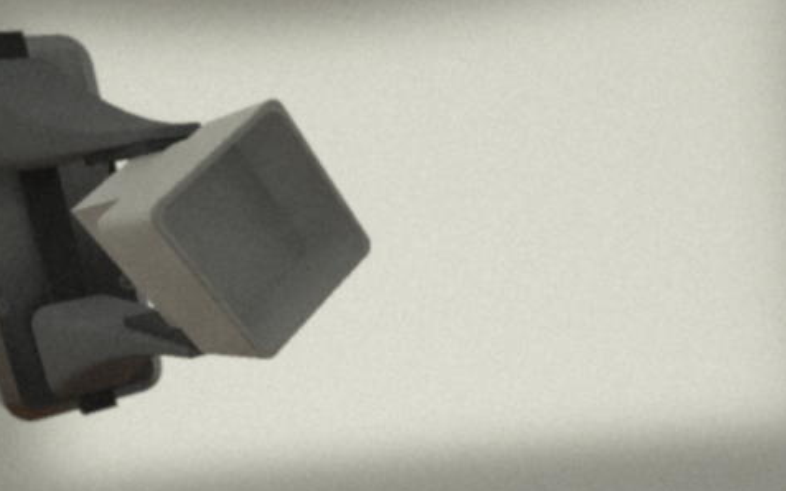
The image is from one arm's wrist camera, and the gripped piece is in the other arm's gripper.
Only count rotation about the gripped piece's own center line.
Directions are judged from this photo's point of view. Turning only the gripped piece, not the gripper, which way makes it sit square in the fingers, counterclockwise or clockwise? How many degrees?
29° clockwise
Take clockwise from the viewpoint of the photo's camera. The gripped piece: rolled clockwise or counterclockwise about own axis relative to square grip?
counterclockwise
